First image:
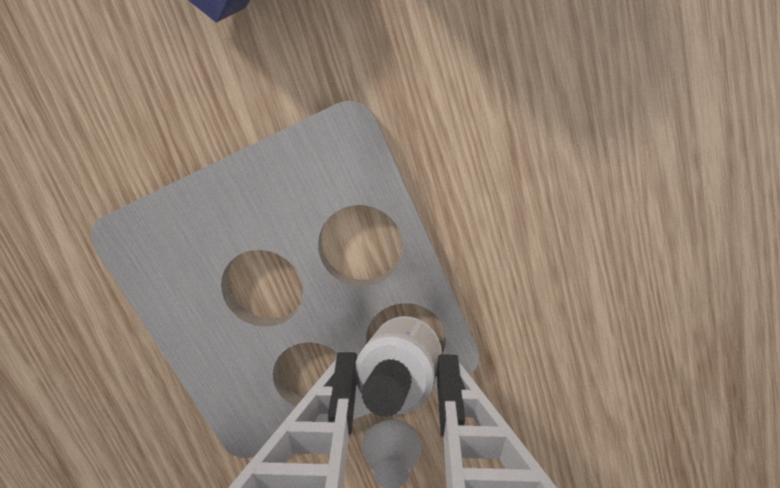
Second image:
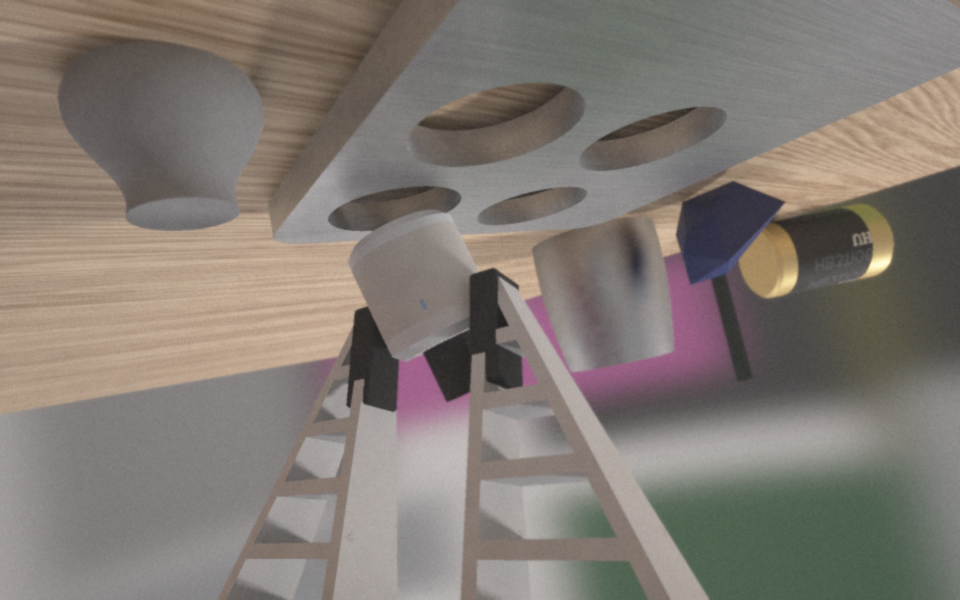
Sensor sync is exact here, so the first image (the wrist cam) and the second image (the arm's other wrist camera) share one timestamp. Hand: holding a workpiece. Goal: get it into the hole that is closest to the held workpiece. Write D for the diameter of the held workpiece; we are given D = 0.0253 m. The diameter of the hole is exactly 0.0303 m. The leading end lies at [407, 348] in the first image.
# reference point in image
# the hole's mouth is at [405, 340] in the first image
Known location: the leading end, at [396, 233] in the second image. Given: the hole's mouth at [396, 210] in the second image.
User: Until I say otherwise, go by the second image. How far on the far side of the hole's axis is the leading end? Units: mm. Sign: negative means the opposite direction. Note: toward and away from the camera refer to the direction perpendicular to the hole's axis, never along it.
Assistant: 0
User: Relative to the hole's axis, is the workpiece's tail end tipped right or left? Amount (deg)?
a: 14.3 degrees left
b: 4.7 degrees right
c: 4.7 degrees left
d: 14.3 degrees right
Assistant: d
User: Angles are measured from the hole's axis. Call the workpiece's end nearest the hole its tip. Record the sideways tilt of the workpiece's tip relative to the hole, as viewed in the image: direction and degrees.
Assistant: Left, 14.3°
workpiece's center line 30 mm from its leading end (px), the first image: [389, 382]
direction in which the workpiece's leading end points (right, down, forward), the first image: [0.22, -0.12, 0.97]
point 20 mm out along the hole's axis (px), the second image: [413, 296]
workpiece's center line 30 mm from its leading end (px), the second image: [454, 353]
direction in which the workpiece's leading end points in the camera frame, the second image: [-0.44, -0.89, 0.07]
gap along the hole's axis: 5 mm
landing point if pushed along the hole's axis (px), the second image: [392, 211]
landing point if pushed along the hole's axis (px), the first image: [407, 341]
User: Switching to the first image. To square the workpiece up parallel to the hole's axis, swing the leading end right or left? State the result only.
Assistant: left
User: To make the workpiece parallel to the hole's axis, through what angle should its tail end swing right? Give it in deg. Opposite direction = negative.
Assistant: +11.1
